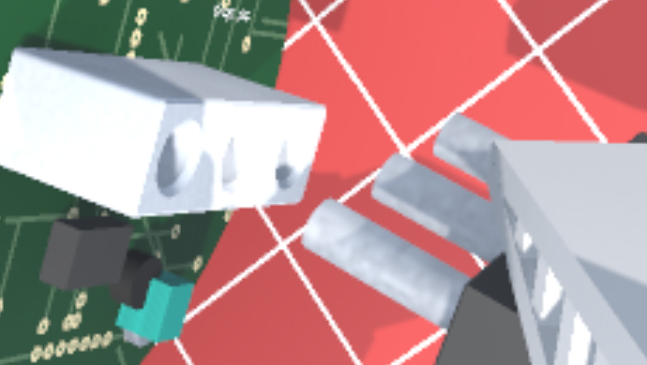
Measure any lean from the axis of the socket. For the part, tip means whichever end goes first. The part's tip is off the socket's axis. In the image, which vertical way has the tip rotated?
Up
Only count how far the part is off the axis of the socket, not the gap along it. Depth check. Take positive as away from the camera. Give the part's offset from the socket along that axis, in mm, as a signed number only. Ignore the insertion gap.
-1.4
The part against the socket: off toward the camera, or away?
toward the camera
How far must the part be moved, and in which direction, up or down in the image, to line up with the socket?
2.9 mm down
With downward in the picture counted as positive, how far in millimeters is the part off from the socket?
-2.9 mm
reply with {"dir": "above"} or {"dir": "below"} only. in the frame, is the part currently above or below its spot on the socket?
{"dir": "above"}
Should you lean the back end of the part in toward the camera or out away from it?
toward
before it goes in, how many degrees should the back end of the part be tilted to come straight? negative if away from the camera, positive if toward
+2°
